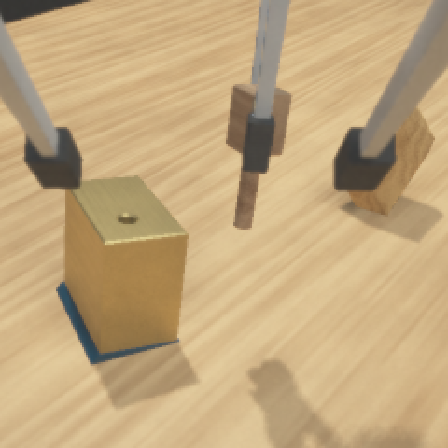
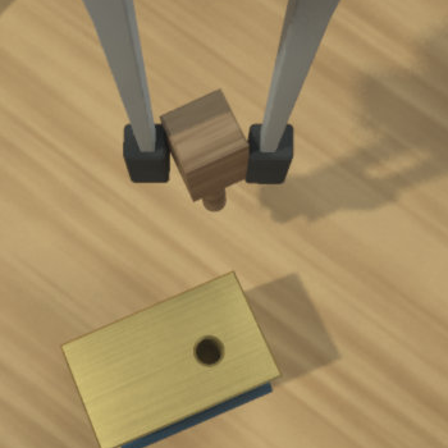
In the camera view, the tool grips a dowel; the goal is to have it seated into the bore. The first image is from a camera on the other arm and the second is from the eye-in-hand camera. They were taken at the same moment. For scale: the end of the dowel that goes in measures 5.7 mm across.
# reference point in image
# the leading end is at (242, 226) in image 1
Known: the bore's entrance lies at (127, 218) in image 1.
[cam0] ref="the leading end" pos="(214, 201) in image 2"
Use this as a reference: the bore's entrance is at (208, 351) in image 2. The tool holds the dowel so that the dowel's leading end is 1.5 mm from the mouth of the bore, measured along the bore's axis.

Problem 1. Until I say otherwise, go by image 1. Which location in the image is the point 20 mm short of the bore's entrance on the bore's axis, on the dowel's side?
(130, 159)
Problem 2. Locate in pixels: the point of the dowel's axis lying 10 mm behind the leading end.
(246, 196)
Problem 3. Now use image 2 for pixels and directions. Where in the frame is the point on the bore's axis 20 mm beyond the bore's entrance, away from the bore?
(209, 343)
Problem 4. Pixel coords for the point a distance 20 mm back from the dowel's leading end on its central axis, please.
(210, 172)
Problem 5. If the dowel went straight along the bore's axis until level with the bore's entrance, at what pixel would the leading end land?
(214, 202)
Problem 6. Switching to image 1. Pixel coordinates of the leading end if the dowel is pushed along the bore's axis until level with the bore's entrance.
(241, 230)
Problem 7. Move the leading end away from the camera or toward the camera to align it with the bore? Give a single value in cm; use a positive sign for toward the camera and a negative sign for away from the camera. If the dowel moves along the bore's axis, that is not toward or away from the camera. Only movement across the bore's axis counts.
-0.02
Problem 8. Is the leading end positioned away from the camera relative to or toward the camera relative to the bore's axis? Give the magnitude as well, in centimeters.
Toward, 0.02 cm
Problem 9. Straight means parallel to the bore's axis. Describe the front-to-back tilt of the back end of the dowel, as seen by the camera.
Leaning away from the camera
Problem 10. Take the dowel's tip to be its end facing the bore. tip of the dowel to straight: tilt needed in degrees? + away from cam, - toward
+4°
